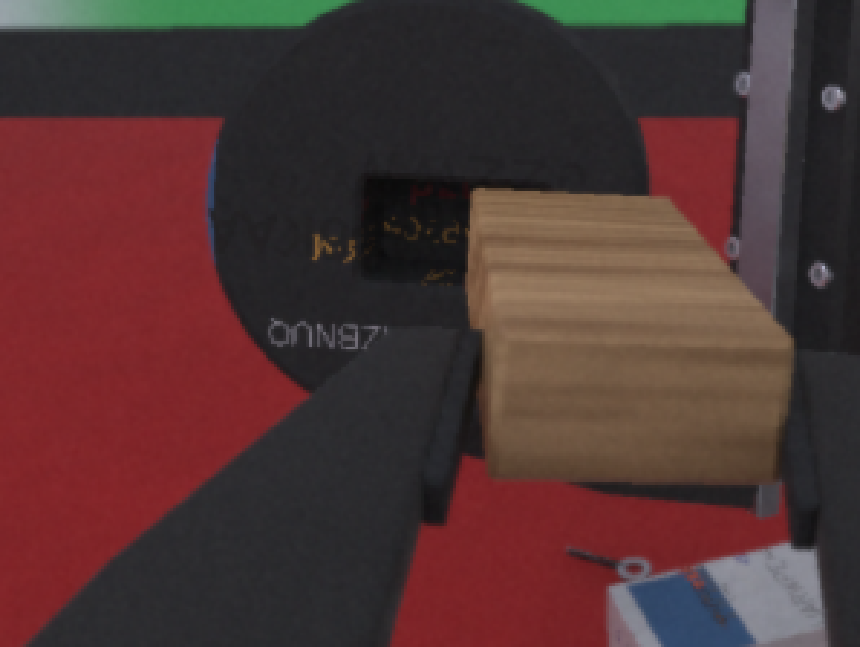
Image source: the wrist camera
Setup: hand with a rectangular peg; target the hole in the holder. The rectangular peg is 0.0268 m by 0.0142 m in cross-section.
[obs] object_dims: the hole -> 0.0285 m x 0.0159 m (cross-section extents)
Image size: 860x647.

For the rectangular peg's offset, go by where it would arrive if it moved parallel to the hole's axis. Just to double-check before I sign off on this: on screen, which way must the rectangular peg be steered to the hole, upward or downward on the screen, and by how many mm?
Downward, 2.7 mm
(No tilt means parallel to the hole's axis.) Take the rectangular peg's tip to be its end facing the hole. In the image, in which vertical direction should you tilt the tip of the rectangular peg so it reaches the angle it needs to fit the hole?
Down
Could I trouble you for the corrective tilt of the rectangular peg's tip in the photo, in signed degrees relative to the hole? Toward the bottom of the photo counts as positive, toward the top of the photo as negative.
+3°
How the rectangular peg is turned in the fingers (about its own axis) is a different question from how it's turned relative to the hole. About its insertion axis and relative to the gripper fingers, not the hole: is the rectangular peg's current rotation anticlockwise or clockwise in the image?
clockwise
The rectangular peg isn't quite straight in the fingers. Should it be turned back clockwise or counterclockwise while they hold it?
It should be turned back counterclockwise, 2 degrees.
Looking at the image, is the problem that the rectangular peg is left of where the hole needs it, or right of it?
It's right of it.
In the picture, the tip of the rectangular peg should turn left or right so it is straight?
right
